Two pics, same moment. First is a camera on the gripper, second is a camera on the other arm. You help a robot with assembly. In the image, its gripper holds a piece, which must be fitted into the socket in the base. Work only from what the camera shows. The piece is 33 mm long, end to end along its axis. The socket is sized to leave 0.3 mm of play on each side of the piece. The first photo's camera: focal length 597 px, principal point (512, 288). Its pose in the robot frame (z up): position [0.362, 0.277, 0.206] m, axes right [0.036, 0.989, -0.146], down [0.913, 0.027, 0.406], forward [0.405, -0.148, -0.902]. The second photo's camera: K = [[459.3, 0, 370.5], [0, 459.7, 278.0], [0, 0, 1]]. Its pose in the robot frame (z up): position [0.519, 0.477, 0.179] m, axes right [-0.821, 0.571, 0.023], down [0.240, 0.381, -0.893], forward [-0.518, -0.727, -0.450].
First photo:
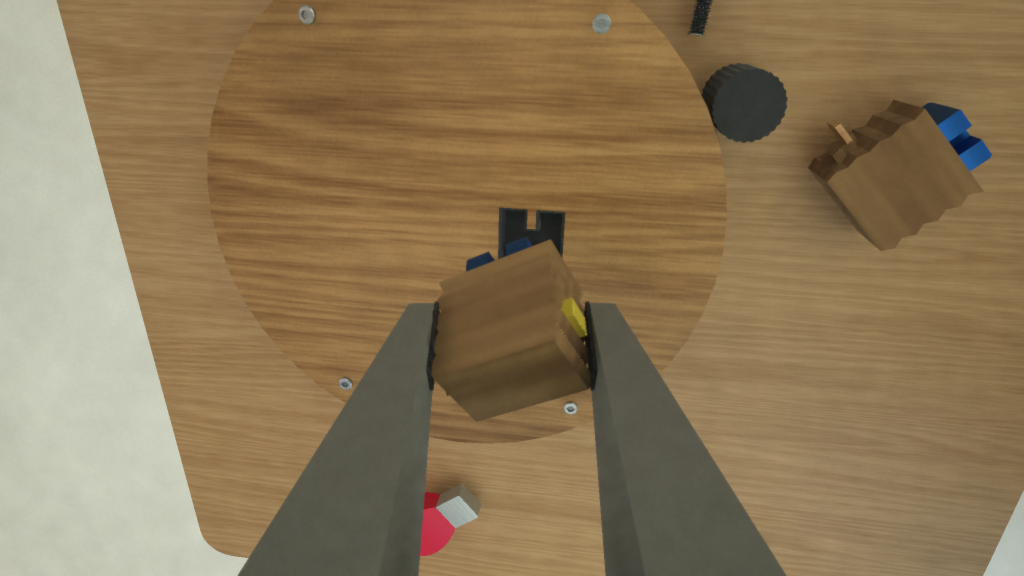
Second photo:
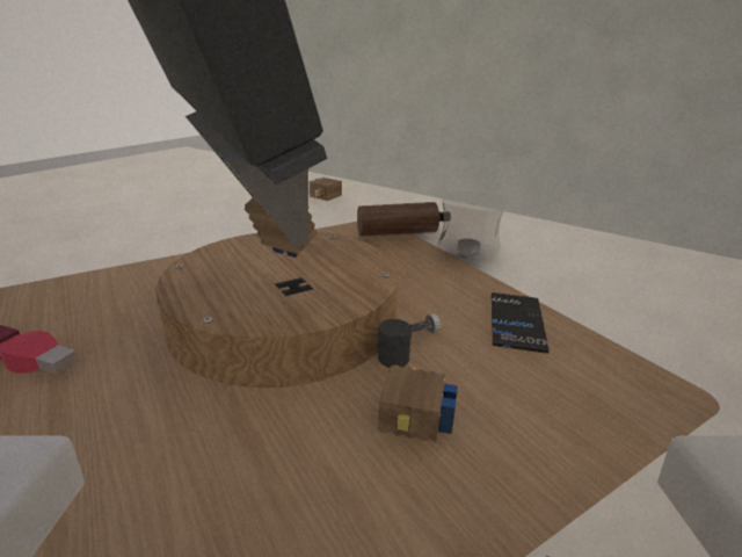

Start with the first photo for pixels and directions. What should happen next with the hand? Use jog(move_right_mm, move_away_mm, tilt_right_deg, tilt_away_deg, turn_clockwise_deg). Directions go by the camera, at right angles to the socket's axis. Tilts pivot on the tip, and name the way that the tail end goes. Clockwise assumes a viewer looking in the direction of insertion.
jog(2.0, 1.0, -14, -17, 27)
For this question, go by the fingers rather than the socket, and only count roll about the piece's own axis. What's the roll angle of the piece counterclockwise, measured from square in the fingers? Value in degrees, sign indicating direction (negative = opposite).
27
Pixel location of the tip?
(511, 269)
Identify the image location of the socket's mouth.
(530, 241)
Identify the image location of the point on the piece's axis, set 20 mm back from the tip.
(511, 333)
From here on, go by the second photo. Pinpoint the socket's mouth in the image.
(293, 286)
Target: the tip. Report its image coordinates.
(292, 246)
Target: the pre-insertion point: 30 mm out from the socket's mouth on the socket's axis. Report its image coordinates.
(291, 238)
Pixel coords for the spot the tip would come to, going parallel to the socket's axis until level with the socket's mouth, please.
(295, 284)
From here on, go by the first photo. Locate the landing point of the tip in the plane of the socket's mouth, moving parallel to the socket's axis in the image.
(524, 235)
